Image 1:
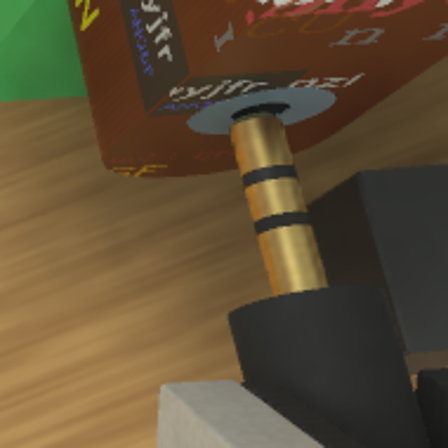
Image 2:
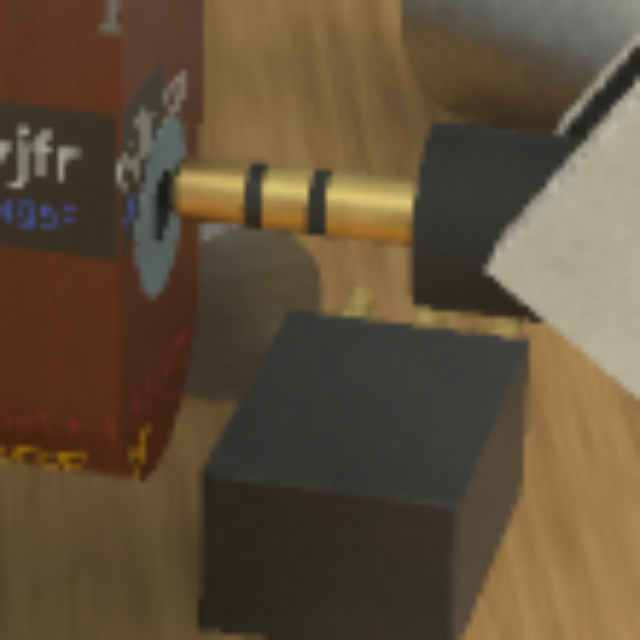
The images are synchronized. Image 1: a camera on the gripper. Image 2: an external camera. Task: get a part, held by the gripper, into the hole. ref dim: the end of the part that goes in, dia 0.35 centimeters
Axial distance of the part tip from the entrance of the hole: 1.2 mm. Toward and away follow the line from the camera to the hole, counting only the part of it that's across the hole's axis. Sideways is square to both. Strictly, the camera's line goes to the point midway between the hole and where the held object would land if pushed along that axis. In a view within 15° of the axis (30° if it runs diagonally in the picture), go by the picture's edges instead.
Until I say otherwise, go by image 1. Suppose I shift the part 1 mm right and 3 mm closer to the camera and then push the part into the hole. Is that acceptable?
Not yet. That move goes the wrong way. Move the part 1 mm right and 3 mm farther from the camera. Then slide it straight in.
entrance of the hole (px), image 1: (260, 111)
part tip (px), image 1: (253, 118)
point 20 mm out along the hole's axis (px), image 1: (328, 377)
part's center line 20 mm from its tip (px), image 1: (328, 389)
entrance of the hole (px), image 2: (161, 206)
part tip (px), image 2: (175, 185)
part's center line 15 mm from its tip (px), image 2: (446, 217)
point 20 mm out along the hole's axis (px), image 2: (518, 252)
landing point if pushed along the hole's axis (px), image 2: (153, 183)
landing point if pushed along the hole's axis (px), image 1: (249, 103)
